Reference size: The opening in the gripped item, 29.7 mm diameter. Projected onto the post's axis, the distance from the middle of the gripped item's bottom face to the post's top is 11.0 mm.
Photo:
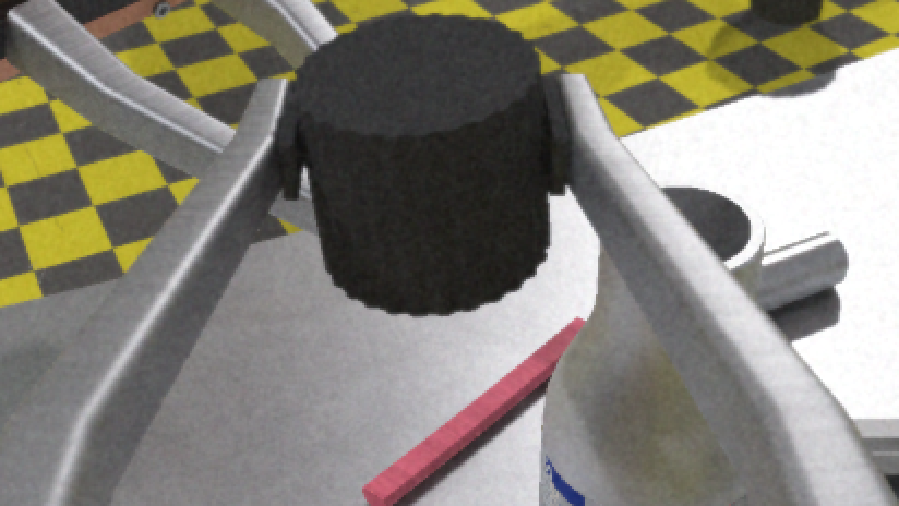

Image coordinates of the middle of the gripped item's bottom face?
[436, 242]
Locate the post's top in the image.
[683, 225]
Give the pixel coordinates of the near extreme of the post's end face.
[689, 275]
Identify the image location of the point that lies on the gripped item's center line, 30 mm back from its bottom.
[415, 69]
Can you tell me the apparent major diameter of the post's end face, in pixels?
160 px
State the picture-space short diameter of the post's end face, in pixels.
95 px
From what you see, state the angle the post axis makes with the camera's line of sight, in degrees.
54°
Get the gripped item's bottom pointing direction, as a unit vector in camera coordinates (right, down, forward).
[0.10, 0.91, 0.41]
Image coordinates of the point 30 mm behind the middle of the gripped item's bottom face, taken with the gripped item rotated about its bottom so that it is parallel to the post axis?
[428, 68]
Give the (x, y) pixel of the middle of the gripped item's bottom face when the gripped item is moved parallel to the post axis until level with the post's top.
[439, 298]
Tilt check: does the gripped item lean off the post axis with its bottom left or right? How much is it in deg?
Right, 3°
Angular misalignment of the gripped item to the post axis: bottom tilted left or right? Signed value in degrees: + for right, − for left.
3
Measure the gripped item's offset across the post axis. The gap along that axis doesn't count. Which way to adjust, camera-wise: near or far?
Far.
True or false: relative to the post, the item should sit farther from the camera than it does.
True
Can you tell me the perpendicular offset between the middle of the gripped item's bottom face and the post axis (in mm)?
44.4 mm
